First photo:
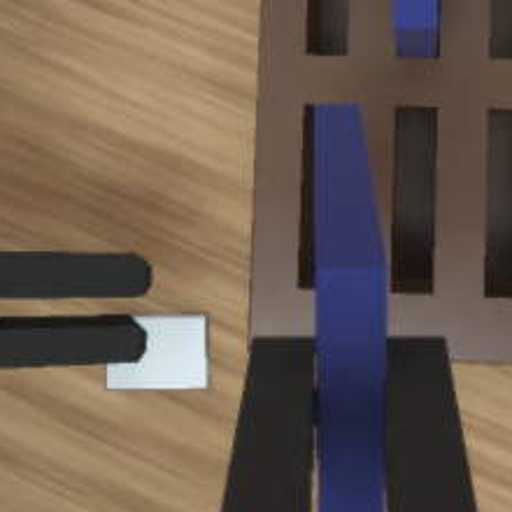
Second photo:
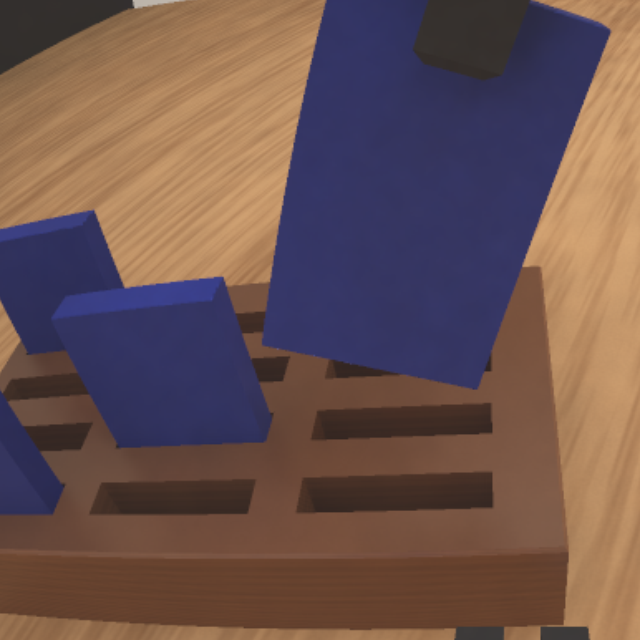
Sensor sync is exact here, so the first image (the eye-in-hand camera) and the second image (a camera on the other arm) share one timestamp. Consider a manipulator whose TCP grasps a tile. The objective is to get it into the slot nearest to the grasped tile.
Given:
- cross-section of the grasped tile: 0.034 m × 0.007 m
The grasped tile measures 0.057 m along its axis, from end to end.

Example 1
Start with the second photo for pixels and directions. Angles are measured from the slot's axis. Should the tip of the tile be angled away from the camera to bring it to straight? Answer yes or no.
yes

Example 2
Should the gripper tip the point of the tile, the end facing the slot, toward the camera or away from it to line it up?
Away from it

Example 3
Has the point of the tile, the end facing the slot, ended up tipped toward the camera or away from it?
Toward the camera

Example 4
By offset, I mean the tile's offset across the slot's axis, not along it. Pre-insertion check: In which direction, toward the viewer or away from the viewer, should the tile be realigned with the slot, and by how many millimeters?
Toward the viewer, 5.4 mm

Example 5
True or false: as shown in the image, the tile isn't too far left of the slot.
True

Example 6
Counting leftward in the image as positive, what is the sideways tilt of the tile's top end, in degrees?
-21°

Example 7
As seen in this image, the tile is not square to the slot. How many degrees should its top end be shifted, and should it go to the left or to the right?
21 degrees, to the left

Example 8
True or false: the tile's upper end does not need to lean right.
true
